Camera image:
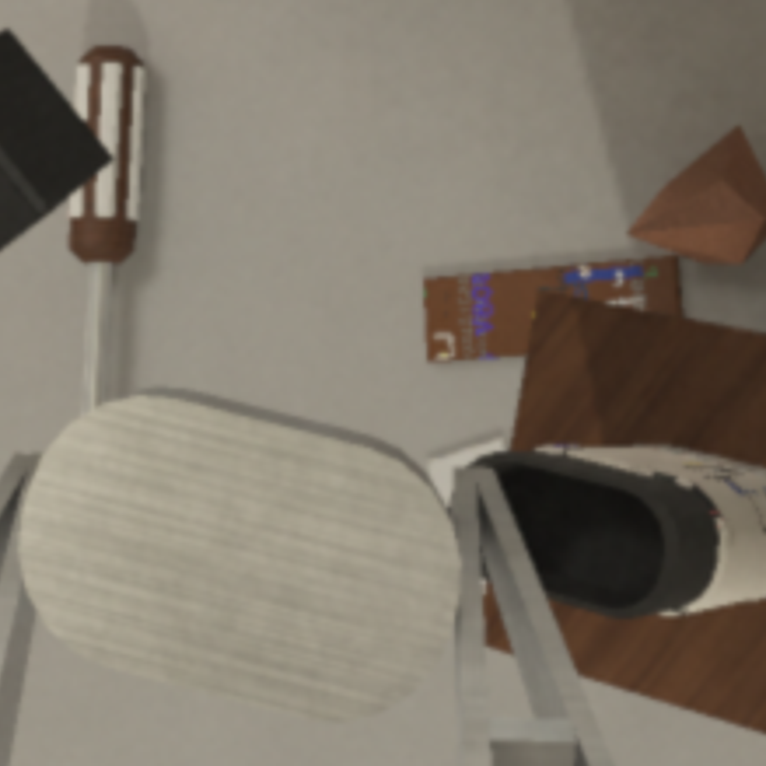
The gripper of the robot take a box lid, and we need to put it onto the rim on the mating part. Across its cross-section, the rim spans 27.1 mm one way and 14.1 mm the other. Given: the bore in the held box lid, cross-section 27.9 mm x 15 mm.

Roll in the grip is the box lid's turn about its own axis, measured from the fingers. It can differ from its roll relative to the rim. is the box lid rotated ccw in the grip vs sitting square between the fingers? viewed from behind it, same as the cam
no

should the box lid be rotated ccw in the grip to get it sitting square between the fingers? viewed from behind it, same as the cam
yes

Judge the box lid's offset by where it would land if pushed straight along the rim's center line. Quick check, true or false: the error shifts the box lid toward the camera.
True

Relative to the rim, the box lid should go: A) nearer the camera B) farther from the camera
B

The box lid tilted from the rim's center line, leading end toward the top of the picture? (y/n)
Yes

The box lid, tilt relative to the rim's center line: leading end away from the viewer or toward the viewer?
Away

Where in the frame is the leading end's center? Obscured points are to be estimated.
(249, 534)

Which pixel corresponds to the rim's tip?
(559, 533)

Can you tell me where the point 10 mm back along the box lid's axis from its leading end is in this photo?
(240, 552)

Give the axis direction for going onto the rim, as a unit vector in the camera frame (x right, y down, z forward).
[0.48, 0.23, 0.85]

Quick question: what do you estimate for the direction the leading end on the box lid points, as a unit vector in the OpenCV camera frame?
[0.03, 0.18, 0.98]

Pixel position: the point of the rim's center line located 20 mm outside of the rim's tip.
(485, 540)

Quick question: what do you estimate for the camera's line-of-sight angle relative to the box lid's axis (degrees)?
8.0

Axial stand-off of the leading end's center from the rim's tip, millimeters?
69 mm

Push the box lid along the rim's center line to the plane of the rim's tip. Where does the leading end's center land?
(569, 512)
